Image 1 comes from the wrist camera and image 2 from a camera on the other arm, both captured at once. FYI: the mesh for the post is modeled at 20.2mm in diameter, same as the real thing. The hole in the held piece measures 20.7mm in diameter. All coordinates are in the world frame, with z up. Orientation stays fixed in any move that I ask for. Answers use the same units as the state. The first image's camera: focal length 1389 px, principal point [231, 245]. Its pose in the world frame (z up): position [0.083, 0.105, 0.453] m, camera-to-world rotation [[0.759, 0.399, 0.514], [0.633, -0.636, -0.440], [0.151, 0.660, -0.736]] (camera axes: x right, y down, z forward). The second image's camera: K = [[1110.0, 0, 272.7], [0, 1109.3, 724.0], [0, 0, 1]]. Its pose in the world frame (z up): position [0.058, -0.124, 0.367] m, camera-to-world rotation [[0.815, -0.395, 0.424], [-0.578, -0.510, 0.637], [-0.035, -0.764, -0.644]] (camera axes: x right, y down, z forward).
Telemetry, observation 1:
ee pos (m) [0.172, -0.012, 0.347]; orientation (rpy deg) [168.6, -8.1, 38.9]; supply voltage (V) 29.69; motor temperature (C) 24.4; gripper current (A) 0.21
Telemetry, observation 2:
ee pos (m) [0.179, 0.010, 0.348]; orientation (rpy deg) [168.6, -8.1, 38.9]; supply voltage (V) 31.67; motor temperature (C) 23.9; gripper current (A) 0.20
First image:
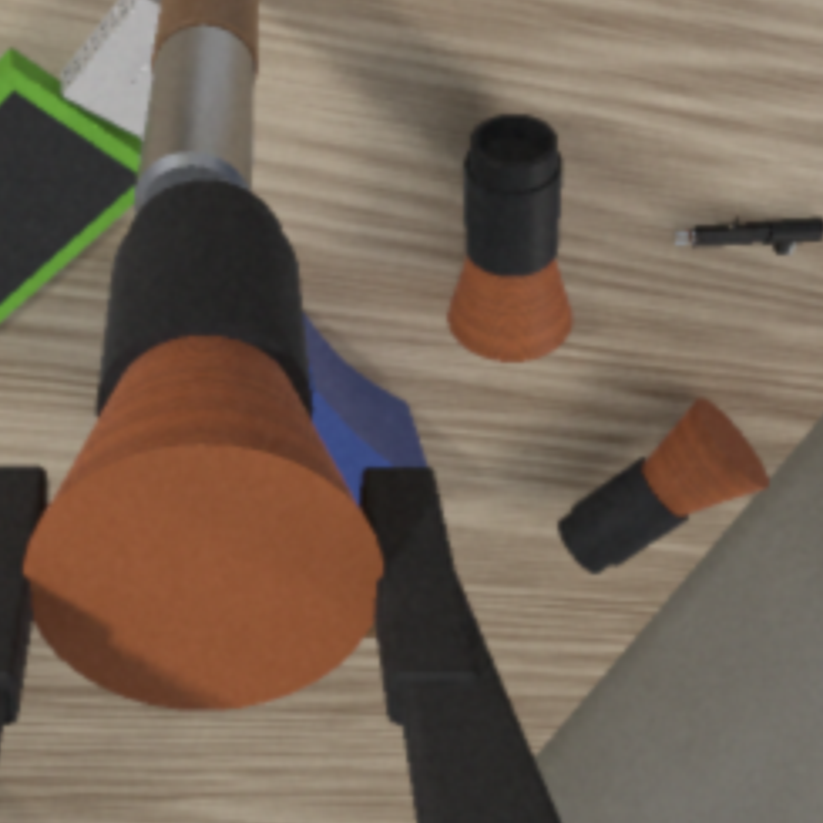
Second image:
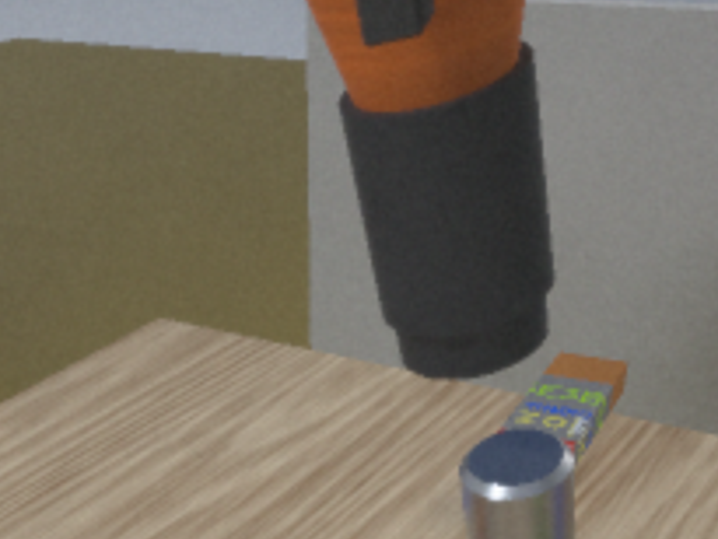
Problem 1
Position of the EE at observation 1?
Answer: [0.172, -0.012, 0.347]
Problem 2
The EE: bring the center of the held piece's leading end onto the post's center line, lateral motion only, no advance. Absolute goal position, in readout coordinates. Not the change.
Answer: [0.180, 0.003, 0.348]
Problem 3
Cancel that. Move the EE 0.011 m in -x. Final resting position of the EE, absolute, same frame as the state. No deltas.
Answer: [0.168, 0.010, 0.348]
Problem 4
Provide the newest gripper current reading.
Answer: 0.20 A
